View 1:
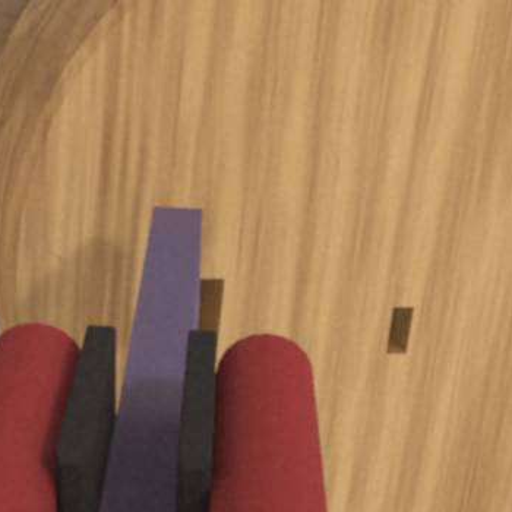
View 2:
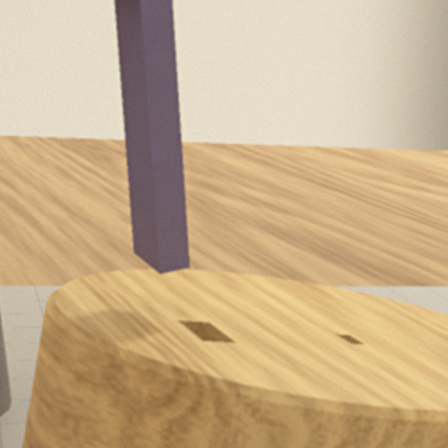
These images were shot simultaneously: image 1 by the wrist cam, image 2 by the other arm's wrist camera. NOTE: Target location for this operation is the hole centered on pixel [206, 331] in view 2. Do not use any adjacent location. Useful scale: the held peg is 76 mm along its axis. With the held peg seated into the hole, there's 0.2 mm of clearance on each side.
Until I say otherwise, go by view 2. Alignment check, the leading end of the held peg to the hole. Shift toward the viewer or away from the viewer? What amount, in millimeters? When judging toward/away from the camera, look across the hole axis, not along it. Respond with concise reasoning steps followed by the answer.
View 2: leading end at (161, 260), hole at (206, 331)
View 1: leading end at (177, 260), hole at (196, 328)
Let g be the gap along the axis, d the offset away from view 2's camera, and s the offset to the right in view 2
s ≈ -9.2 mm
In view 2 it looks 10.5 mm out along the axis: 0.97 g + 0.23 d + 0.01 s = 10.5
In view 1 it looks 2.6 mm across the axis (right is positive): 0.86 d + 0.5 s = 2.6
Solving: g = 8.9 mm, d = 8.4 mm
Answer: Toward, 8.4 mm
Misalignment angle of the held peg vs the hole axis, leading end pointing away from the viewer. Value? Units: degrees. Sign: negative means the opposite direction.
11
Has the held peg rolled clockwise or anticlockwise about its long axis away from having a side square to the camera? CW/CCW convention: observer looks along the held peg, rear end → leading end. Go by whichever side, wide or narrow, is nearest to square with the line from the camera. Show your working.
Across its leading end, its midline runs from (146, 263) to (176, 257)
Square to the camera, that would run from (145, 261) to (177, 259)
So it's rolled about 20° anticlockwise
Answer: Anticlockwise
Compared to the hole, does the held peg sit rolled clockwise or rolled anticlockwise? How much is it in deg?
Anticlockwise, 4°
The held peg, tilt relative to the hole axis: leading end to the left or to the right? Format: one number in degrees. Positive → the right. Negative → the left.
13
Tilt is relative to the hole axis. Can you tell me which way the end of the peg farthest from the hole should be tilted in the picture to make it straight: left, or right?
Right
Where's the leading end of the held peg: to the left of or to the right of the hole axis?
Left
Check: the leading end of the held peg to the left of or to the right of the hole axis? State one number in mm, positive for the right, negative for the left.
-9.2
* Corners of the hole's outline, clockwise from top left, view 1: (178, 277), (224, 278), (214, 377), (169, 377)
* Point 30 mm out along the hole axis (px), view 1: (270, 430)
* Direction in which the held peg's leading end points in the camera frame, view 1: [-0.03, -0.49, 0.87]
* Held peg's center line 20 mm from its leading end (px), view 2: (153, 144)
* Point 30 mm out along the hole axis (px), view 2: (237, 148)
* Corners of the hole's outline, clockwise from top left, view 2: (176, 320), (209, 322), (236, 342), (202, 341)
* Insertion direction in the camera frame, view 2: [-0.18, 0.98, 0.05]
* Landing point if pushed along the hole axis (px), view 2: (152, 311)
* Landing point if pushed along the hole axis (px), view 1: (159, 237)
